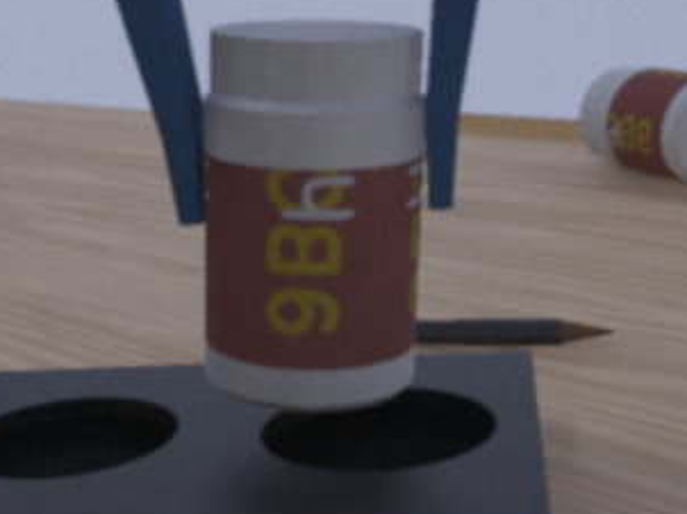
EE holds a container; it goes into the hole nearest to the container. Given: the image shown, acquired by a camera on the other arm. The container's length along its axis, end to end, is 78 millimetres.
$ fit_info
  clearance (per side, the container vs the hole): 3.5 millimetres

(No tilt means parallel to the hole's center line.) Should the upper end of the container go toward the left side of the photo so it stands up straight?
Yes
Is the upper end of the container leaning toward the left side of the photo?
No
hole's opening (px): [377, 426]
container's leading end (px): [308, 377]
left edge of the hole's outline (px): [259, 434]
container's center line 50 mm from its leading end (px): [313, 160]
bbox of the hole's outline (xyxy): [259, 386, 496, 472]
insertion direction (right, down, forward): [0.09, 0.94, 0.32]
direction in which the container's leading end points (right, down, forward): [0.00, 0.94, 0.34]
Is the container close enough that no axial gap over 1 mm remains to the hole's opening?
no
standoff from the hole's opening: 12.5 mm
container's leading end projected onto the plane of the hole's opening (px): [312, 428]
